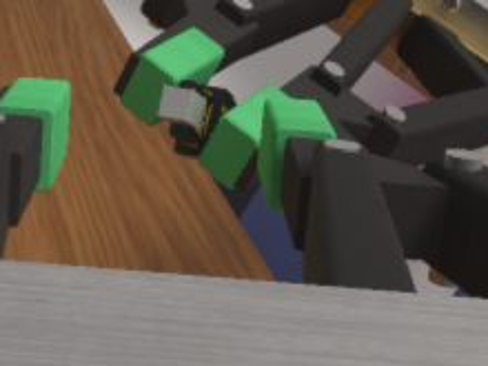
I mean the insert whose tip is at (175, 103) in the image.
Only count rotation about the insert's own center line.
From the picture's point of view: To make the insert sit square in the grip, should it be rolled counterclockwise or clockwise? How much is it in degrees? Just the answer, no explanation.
27° clockwise
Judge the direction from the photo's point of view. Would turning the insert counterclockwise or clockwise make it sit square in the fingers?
Clockwise
